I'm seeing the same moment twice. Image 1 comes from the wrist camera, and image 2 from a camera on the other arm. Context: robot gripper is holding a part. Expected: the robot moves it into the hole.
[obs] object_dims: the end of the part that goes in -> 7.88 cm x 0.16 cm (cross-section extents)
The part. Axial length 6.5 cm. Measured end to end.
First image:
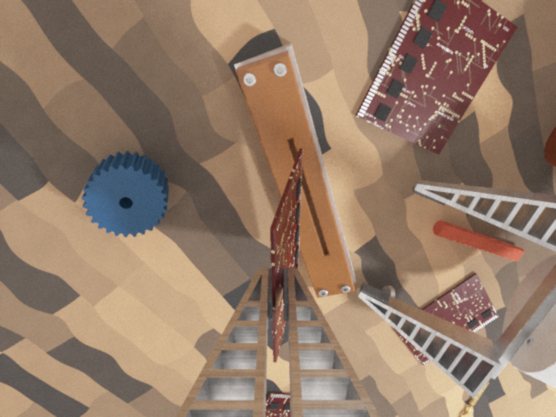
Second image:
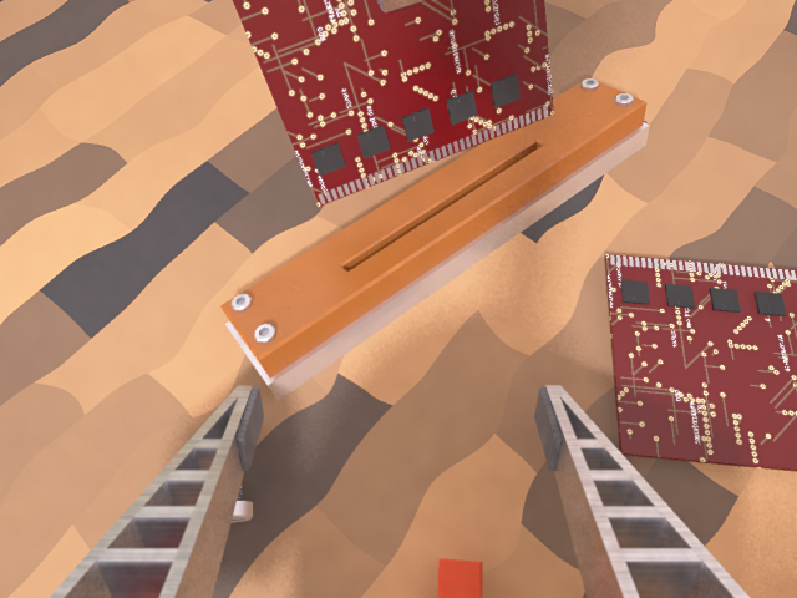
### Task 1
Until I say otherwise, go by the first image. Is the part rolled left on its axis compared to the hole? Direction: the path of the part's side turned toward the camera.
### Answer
No
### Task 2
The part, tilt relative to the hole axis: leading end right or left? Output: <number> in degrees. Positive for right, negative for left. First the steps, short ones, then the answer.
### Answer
Leading end at (299, 214)
50 mm back along its center line: (280, 279)
If it were straight, that would be at (298, 278)
The difference has a component of 17.5 px left
At about 2.31 px/mm, that's 17.5 / 2.31 = 7.6 mm
Its rear end leans asin(7.6 / 50) = 9° that way, so its leading end points right
=> 9
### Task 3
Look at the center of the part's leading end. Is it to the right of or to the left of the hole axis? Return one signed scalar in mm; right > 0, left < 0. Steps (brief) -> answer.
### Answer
Leading end at (299, 214), hole at (309, 203)
Gap along the axis ≈ 12.2 mm
Pushed straight in, it lands at (299, 202)
Its miss has a component of 10.7 px left
Scale that way ≈ 1.74 px/mm
Offset = 10.7 / 1.74 = 6.1 mm
=> -6.1
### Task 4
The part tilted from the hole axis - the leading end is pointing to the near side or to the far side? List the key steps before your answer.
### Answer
If it were straight, the part would be seen about 33° from end-on
It's seen about 36° from end-on
Its rear end leans 36 - 33 = 3° to the far side, so its leading end points to the near side
=> Near side
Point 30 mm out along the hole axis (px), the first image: (310, 234)
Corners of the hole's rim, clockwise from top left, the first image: (287, 141), (292, 139), (328, 254), (323, 255)
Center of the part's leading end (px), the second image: (436, 159)
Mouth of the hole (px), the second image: (448, 200)
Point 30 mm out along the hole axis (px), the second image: (437, 119)
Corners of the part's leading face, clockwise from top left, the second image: (322, 202), (546, 115), (548, 117), (323, 205)
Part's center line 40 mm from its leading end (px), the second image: (405, 28)
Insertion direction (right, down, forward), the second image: [0.16, 0.64, 0.75]
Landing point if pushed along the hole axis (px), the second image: (441, 189)
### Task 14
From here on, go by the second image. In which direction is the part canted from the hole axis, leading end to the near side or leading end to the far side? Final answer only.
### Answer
Near side
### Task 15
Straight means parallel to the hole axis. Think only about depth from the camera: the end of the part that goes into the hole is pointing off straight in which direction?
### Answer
Toward the camera
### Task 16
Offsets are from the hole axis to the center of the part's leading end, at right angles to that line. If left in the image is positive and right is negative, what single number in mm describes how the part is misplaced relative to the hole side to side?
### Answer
+1.8 mm
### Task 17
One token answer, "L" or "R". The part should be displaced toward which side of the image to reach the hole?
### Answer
R
